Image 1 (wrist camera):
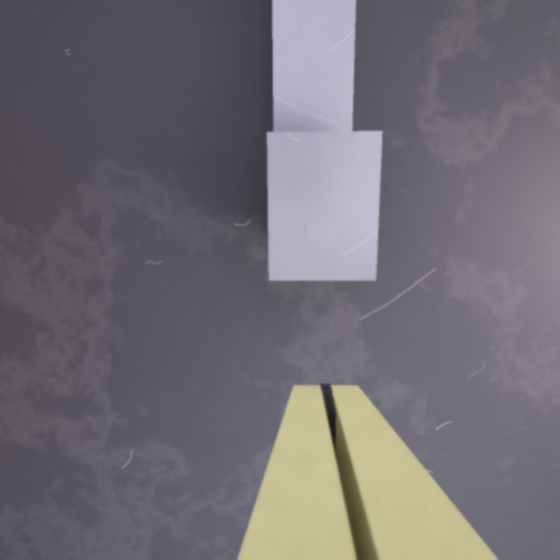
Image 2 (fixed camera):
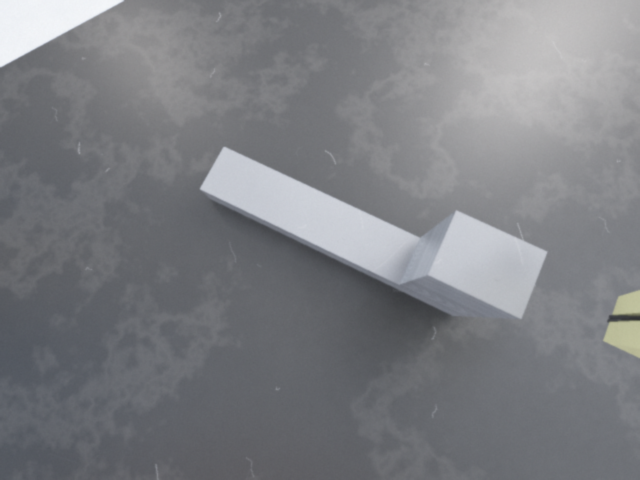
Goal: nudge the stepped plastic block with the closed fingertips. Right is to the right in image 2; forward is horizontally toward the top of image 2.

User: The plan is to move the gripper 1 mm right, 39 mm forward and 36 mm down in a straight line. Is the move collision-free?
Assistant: Yes
